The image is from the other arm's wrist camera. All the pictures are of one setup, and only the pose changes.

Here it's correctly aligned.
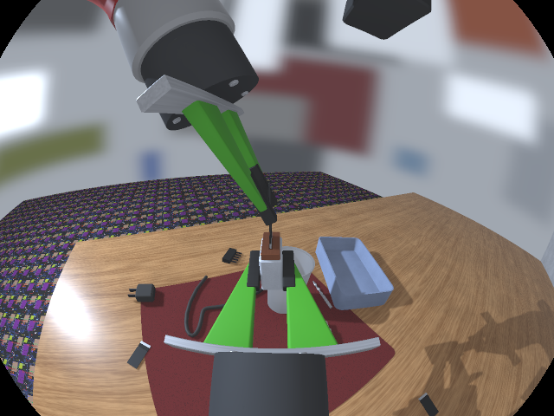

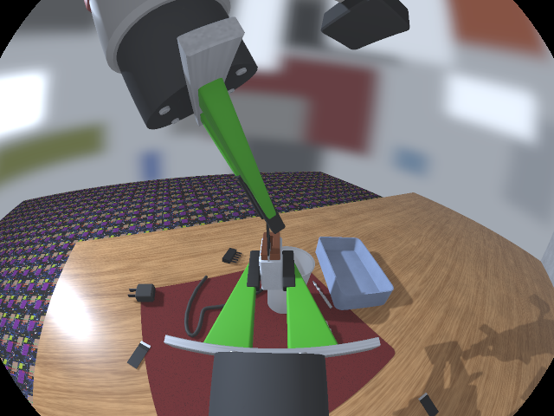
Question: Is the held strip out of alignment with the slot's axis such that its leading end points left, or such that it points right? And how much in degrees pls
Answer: 0°

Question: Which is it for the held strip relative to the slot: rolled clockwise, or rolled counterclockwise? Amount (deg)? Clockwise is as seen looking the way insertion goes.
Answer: 0°

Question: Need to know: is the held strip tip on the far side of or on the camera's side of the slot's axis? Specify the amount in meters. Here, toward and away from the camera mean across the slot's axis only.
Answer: Camera's side, 0.0159 m
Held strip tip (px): (269, 254)

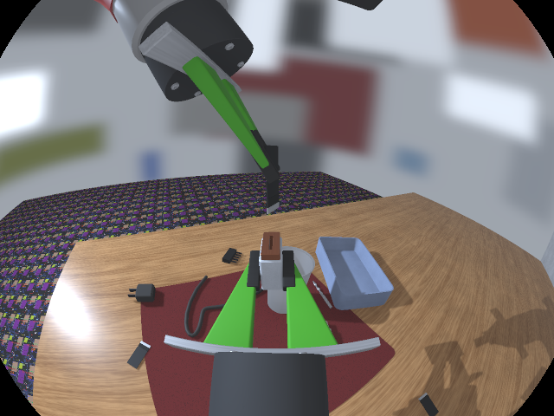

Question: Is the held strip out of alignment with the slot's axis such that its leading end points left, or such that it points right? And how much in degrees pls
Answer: Left, 1°

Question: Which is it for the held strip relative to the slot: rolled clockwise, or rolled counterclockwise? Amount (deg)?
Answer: Clockwise, 23°

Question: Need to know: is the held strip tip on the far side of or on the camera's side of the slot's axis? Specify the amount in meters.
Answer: Camera's side, 0.0001 m
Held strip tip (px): (273, 210)
